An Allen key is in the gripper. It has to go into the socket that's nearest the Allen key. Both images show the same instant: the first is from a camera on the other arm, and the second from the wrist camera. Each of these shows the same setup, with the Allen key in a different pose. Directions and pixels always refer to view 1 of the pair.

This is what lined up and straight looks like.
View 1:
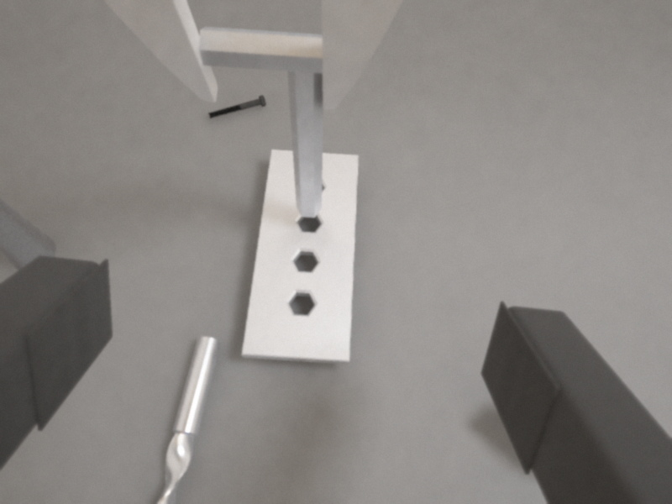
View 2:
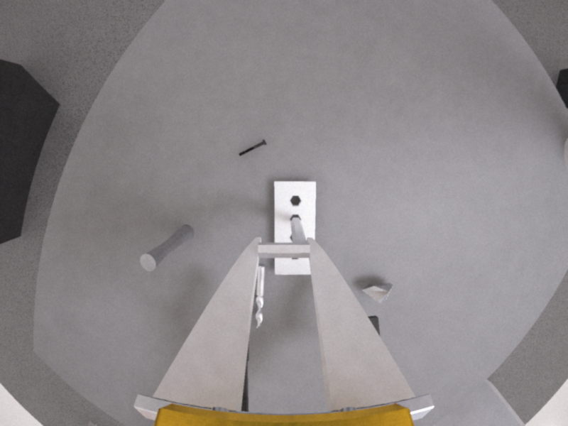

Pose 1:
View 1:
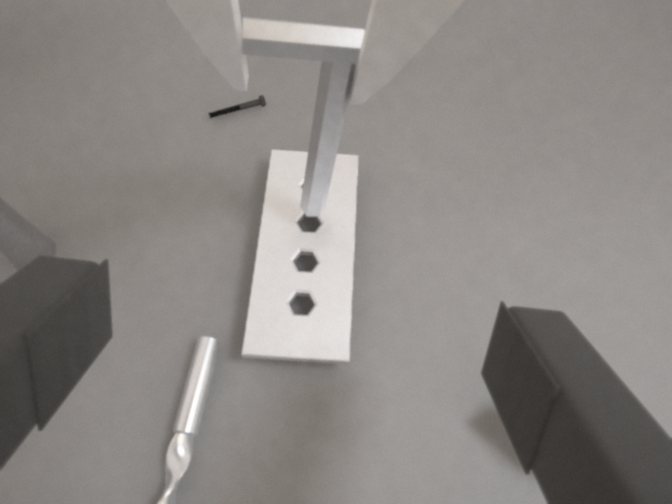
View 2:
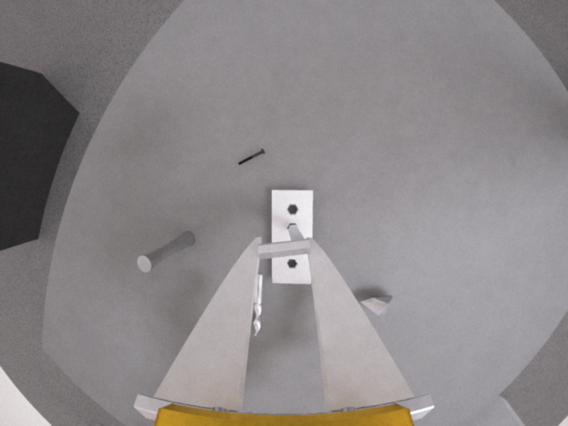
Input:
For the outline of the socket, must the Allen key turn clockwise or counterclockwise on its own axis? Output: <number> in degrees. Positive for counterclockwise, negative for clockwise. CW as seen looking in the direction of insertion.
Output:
-7
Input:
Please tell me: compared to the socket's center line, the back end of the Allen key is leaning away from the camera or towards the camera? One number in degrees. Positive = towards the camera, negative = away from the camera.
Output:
-3
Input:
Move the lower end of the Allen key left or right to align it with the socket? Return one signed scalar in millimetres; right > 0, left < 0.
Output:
-1
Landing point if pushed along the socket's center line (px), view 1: (312, 219)

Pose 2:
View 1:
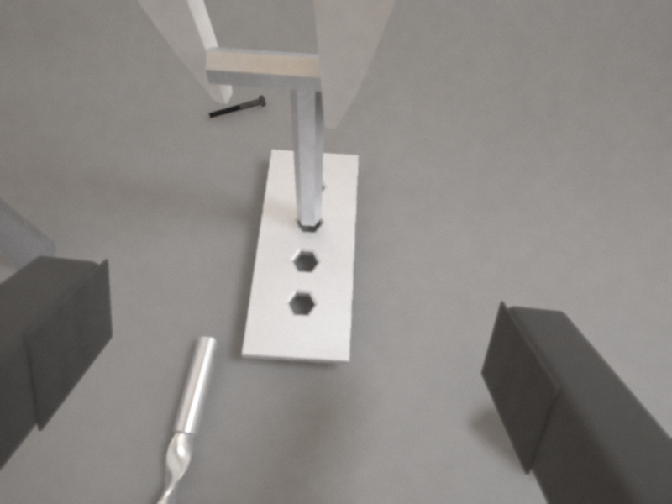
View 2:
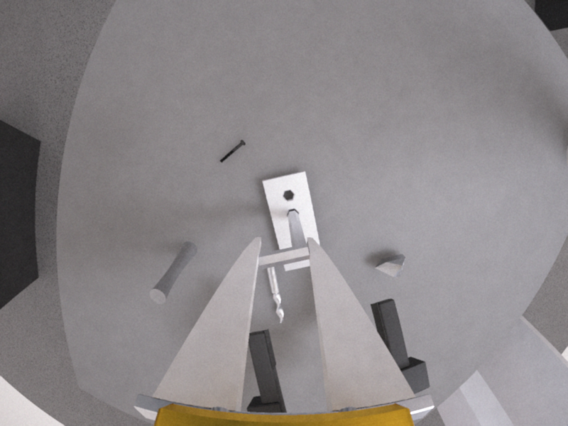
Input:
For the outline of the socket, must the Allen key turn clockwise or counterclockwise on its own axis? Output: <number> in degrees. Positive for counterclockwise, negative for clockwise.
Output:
0
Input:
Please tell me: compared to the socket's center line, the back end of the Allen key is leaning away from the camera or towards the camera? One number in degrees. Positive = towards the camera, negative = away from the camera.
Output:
0
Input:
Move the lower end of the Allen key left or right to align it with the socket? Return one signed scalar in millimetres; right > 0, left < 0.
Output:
0
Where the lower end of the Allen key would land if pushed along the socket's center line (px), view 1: (309, 221)
